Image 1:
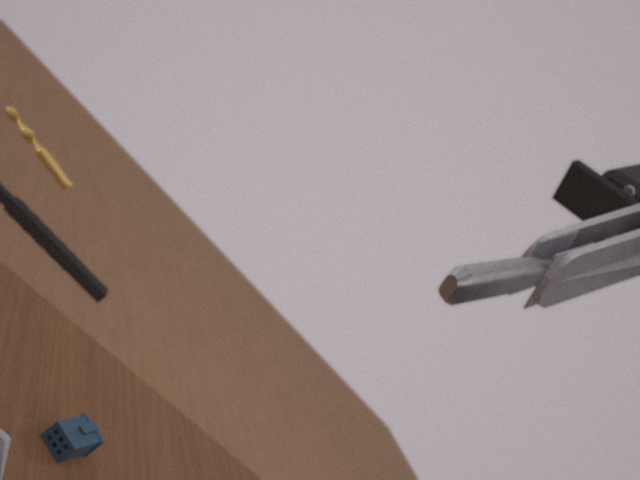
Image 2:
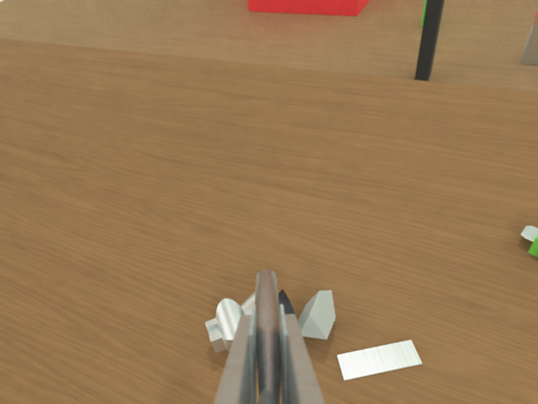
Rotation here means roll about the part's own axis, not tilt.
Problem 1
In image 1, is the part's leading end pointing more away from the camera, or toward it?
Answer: Toward
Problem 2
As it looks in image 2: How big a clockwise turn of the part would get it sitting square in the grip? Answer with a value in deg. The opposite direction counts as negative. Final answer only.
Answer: 4.6
